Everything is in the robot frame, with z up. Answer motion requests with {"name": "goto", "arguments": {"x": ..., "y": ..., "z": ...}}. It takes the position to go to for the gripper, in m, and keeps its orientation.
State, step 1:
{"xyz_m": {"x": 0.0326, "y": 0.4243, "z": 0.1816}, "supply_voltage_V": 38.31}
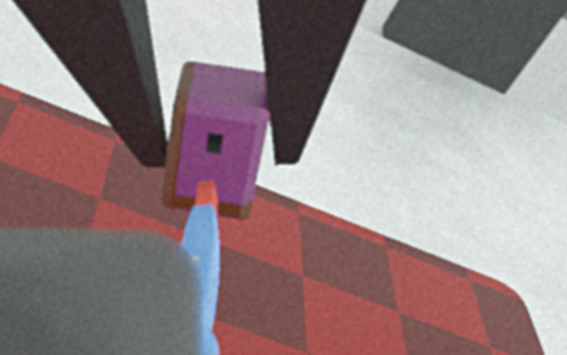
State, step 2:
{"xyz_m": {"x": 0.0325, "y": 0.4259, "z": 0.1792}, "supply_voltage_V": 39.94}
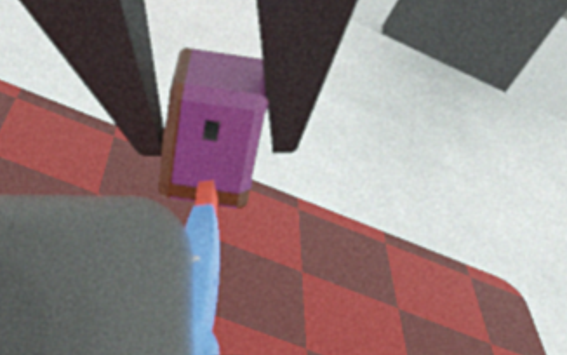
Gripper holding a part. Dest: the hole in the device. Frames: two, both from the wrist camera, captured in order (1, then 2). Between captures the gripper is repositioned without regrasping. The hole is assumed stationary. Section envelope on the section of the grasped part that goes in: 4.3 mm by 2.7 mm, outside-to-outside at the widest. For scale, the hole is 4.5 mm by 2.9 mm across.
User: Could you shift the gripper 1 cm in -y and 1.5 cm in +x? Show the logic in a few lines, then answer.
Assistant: Now at {"x": 0.0325, "y": 0.4259, "z": 0.1792}
Move by {"x": 0.0150, "y": -0.0100, "z": 0.0000}
x: 0.0325 + 0.0150 = 0.0475
y: 0.4259 - 0.0100 = 0.4159
z: 0.1792 + 0.0000 = 0.1792
Answer: {"name": "goto", "arguments": {"x": 0.0475, "y": 0.4159, "z": 0.1792}}
